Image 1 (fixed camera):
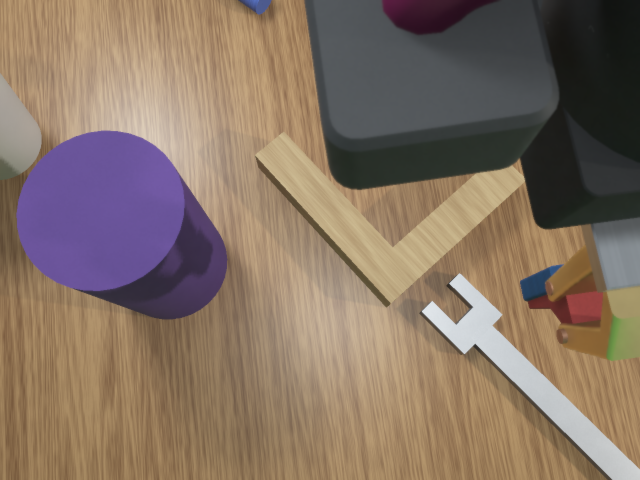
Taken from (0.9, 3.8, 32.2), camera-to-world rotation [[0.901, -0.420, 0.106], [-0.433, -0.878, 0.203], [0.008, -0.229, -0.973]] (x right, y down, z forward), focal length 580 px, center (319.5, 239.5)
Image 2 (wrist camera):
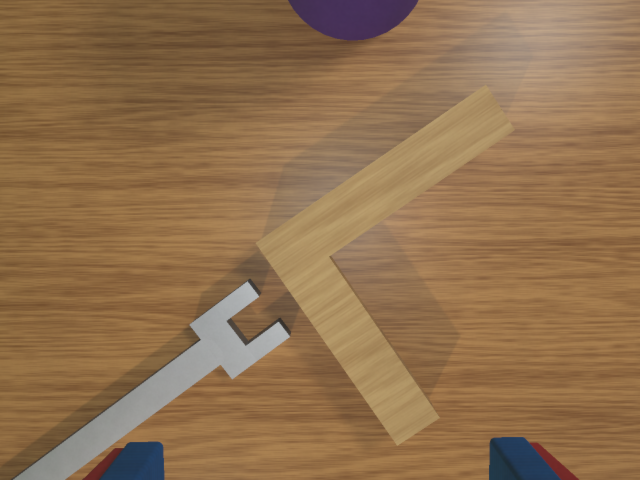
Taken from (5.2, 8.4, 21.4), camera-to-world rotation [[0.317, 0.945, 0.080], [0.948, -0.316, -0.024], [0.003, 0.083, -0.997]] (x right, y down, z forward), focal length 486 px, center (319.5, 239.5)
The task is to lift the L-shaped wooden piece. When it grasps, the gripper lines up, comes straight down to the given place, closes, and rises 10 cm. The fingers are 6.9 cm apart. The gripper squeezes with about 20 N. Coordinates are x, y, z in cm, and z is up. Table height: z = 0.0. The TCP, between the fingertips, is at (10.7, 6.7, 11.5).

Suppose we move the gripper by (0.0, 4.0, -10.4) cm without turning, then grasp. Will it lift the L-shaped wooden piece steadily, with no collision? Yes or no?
No

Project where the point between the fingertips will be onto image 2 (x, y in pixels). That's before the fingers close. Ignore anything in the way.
(411, 305)

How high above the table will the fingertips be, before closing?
1.1 cm

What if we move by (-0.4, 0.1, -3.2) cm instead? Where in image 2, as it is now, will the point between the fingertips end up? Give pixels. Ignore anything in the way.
(324, 393)
